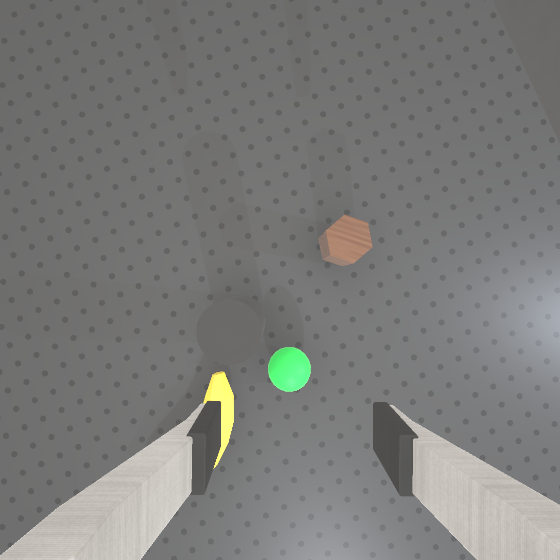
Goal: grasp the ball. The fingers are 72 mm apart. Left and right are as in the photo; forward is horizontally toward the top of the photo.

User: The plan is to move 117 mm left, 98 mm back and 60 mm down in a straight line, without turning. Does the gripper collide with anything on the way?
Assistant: No.
